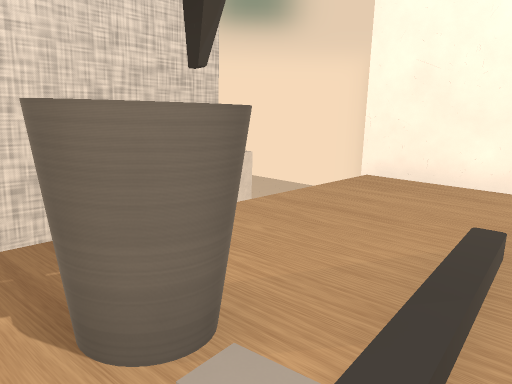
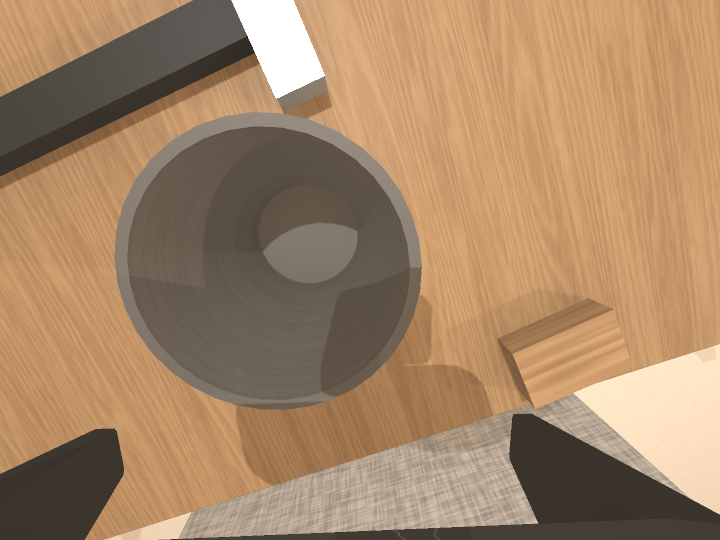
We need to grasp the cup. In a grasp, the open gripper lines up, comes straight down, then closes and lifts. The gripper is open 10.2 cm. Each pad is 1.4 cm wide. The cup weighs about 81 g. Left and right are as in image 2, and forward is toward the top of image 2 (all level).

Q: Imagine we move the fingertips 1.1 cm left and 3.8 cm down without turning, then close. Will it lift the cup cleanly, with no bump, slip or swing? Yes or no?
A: No

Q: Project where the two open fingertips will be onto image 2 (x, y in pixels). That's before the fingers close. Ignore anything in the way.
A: (156, 375) and (436, 366)

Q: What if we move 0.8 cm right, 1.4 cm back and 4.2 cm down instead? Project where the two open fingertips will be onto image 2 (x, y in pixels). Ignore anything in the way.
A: (217, 402) and (480, 393)

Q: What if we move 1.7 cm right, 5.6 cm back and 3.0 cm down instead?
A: (238, 520) and (506, 509)
